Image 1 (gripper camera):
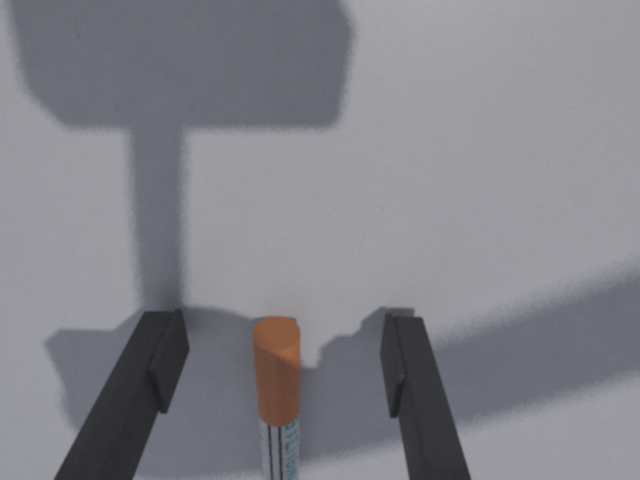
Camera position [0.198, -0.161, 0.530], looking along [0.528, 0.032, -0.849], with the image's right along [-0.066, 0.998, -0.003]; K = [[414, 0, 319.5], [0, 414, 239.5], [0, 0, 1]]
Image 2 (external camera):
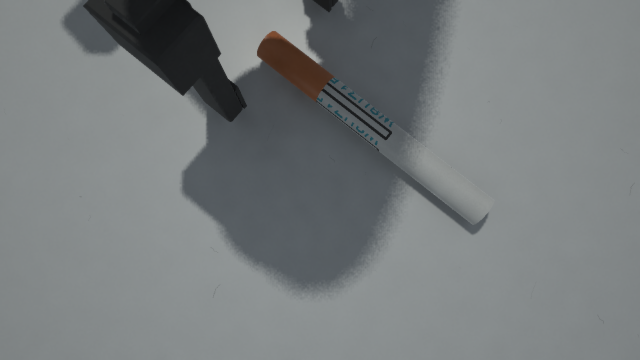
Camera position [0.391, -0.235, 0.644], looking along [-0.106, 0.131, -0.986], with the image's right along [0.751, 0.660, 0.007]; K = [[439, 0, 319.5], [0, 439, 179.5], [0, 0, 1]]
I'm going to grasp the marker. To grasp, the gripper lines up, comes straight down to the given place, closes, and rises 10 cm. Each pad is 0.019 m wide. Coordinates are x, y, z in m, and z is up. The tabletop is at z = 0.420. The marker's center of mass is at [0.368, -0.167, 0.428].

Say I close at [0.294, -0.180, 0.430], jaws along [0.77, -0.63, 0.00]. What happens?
It slips out as the fingers close.
